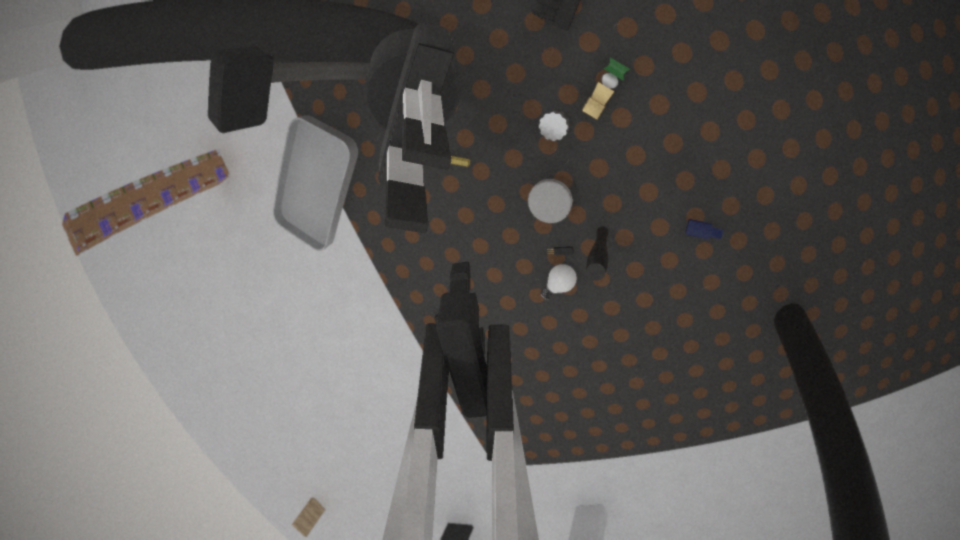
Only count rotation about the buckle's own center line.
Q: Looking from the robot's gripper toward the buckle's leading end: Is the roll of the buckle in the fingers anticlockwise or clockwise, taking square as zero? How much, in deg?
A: 11° anticlockwise
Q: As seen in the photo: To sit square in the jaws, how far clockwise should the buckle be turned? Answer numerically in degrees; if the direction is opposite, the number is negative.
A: 11
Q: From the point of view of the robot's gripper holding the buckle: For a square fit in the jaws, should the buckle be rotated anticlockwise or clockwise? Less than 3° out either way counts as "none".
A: Clockwise
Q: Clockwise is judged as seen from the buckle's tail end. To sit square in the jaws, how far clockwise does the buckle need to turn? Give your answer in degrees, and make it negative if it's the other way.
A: 11
